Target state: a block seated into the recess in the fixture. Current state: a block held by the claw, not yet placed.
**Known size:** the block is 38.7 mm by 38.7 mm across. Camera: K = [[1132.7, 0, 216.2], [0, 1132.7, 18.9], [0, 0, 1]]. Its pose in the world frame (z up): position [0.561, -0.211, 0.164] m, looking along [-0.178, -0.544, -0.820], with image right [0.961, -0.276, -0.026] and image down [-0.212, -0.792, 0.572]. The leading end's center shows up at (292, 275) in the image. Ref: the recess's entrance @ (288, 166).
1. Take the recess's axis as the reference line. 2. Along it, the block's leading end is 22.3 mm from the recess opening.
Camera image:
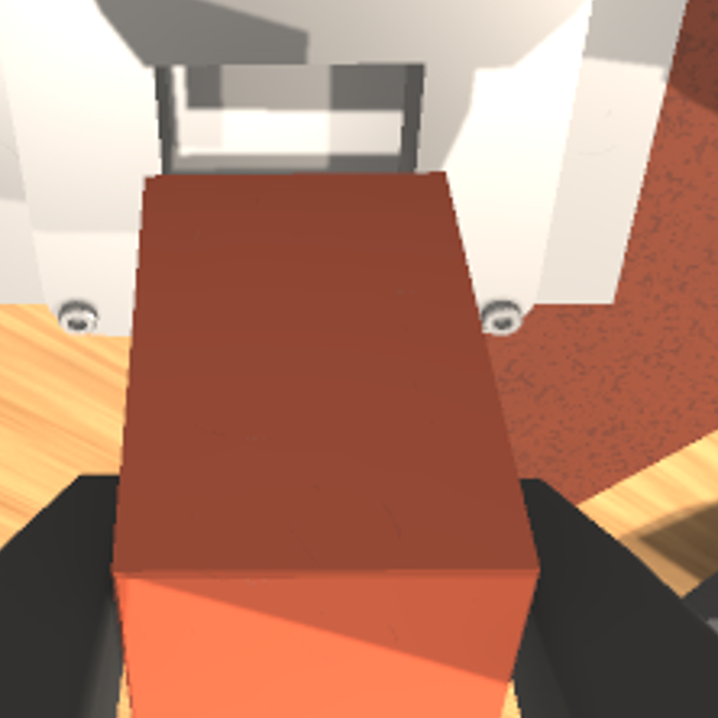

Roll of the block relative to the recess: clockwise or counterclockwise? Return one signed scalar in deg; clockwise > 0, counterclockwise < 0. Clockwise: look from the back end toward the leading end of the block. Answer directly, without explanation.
1
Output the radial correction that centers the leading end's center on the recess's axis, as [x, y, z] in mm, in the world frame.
[0.1, -0.1, 0.0]
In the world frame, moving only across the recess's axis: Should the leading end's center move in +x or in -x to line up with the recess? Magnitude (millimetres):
0.1 mm +x
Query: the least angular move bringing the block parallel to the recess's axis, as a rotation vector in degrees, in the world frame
[0, -1, 0]
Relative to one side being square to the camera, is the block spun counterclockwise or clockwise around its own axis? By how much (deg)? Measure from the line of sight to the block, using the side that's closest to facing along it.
4 degrees clockwise
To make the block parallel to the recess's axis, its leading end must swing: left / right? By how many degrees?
1 degree right
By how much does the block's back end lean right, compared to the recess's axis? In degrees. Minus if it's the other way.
1
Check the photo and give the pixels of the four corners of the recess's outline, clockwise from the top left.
(153, 66), (425, 63), (408, 254), (168, 255)
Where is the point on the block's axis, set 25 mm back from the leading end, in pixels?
(302, 432)
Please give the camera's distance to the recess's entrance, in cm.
17.7 cm
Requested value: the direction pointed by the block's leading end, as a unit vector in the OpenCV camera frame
[0.00, -0.57, 0.82]
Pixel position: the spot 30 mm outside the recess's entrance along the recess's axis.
(294, 319)
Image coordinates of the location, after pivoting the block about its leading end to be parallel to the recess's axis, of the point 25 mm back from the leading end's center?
(297, 432)
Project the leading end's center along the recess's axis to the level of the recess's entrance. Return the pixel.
(287, 165)
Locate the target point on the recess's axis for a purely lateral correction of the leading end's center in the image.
(292, 275)
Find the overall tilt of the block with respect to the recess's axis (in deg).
1
